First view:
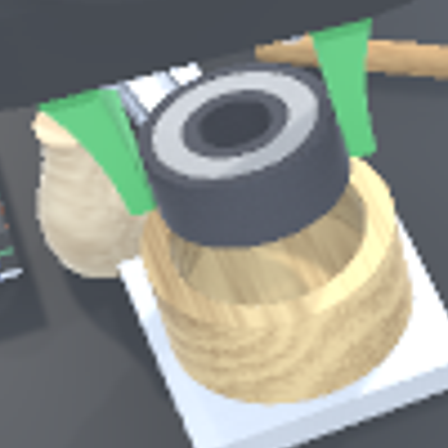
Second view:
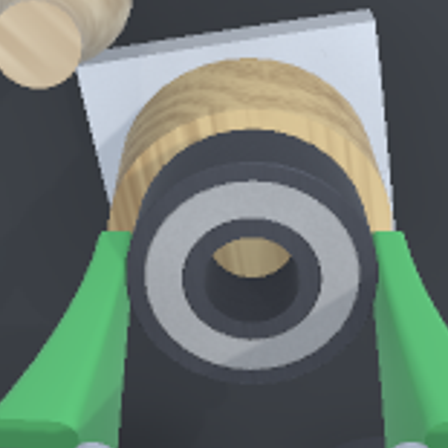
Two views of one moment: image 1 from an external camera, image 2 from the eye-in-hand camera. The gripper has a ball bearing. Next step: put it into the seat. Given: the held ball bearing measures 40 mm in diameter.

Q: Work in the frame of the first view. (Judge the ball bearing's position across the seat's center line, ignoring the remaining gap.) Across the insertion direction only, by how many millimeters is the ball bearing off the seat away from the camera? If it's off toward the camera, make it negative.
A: +5.5 mm
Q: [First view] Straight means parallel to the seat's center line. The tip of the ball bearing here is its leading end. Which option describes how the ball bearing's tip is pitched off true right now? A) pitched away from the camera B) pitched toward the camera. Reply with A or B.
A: B
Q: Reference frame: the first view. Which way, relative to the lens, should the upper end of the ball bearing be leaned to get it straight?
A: Toward the lens
